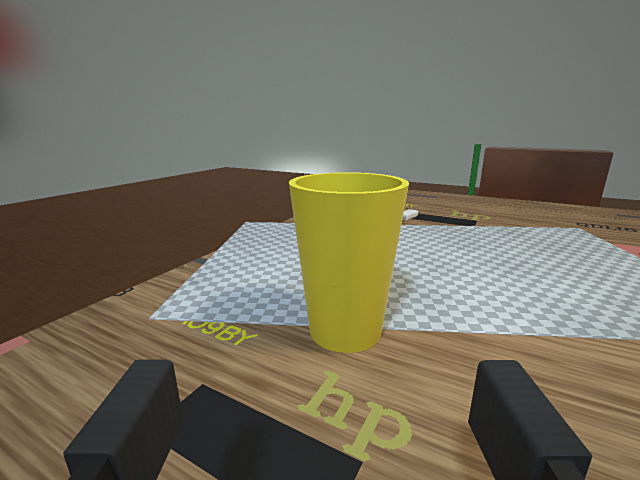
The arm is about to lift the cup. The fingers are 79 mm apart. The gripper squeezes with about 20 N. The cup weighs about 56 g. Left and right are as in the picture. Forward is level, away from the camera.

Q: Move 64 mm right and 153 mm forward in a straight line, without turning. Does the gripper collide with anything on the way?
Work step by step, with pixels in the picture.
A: Path of the gripper's tip: (324, 392) to (414, 224)
Height above the table: 60 mm to 60 mm
After 102 mm, a finger hits the cup at (319, 241).
Answer: Yes.
